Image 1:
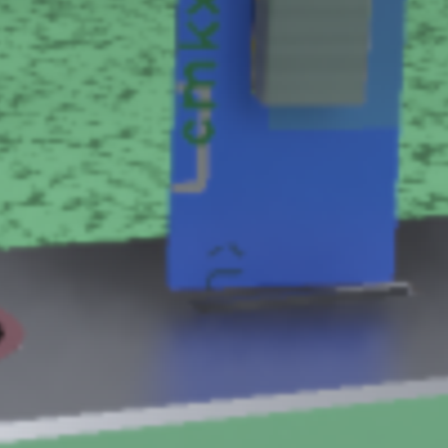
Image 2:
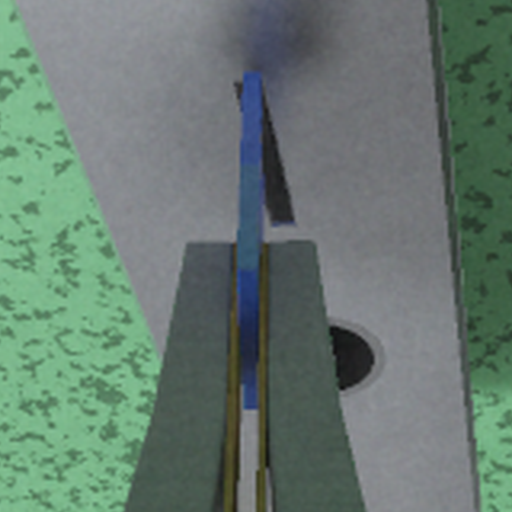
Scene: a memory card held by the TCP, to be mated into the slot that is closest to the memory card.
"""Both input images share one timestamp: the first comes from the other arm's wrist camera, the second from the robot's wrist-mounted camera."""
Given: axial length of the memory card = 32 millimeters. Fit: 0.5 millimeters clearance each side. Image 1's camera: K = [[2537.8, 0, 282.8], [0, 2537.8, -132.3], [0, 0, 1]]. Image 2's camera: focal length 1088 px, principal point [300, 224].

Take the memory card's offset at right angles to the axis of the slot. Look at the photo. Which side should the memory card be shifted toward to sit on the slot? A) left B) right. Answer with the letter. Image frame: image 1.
B

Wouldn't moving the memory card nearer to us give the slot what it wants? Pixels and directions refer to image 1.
No

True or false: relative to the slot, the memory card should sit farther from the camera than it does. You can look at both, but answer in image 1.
True

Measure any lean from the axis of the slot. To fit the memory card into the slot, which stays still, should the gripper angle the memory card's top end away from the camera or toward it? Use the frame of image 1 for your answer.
Angle the top end 3 degrees toward the camera.
